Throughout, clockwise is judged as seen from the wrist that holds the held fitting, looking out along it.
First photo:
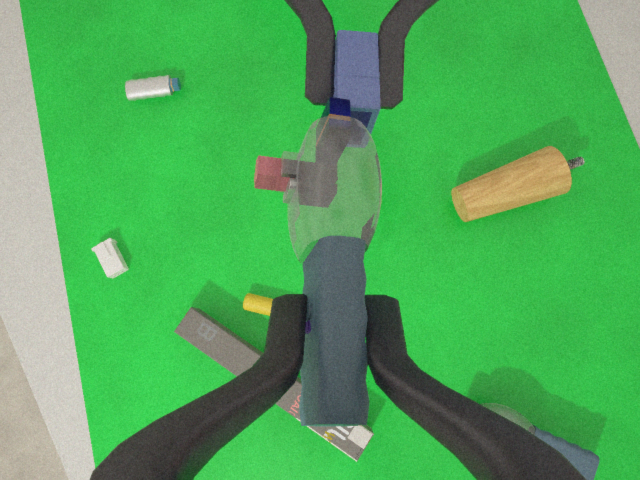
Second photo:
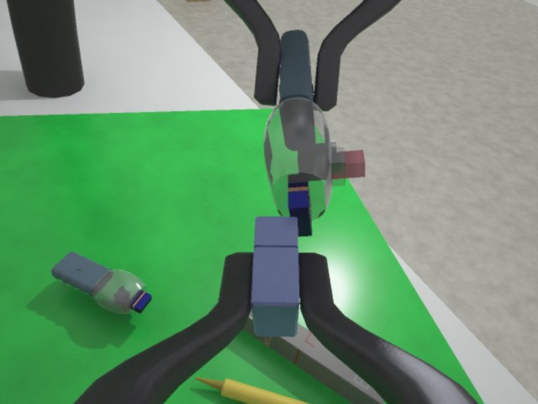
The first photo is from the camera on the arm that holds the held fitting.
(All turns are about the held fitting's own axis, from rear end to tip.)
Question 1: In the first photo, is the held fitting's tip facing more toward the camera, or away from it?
away
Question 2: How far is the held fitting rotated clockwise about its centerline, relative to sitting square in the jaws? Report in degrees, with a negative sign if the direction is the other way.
+15
